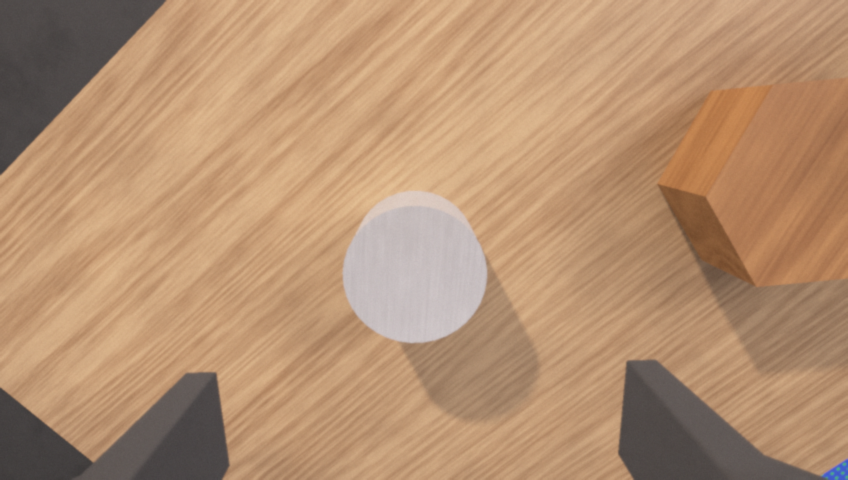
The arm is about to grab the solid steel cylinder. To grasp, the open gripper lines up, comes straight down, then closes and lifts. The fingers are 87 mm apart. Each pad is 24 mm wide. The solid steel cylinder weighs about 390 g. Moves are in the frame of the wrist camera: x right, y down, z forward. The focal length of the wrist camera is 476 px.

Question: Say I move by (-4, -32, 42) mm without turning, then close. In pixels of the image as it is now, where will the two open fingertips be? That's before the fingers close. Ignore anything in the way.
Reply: (269, 262) and (553, 255)

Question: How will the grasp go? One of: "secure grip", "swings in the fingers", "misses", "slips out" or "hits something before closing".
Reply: misses
